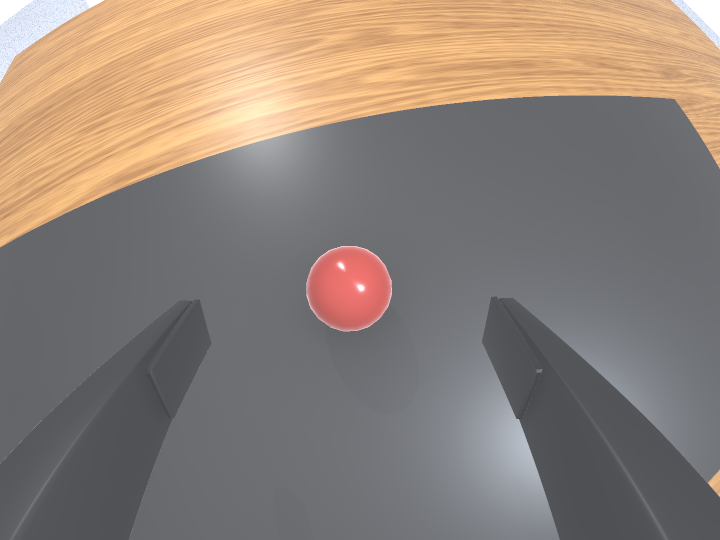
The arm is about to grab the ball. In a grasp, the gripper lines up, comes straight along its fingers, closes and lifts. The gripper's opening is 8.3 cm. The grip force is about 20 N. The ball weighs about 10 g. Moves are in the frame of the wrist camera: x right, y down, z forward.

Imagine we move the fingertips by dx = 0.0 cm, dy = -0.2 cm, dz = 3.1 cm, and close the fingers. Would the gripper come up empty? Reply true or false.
false

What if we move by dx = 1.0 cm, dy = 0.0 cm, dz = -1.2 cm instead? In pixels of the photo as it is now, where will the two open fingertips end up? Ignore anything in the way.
[223, 329] and [535, 323]

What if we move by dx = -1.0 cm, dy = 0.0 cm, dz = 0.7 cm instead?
[188, 317] and [448, 317]

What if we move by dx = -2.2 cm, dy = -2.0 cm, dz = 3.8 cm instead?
[196, 259] and [398, 256]

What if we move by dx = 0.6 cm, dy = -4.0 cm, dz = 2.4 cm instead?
[250, 201] and [478, 199]

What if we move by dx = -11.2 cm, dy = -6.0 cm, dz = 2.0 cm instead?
[39, 179] and [168, 153]

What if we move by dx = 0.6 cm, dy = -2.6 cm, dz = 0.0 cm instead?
[224, 235] and [505, 232]

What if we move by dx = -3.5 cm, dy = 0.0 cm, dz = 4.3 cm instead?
[177, 305] and [366, 307]

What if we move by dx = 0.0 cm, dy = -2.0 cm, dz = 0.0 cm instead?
[205, 254] and [486, 251]
